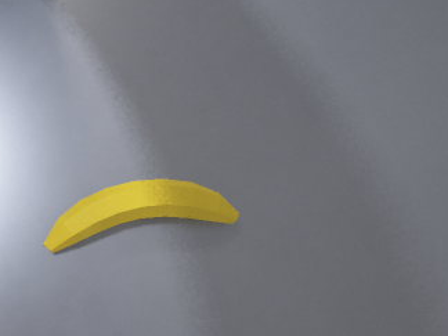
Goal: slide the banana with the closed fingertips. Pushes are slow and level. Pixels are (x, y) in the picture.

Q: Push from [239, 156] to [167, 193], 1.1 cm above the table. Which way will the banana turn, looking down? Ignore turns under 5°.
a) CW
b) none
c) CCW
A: a
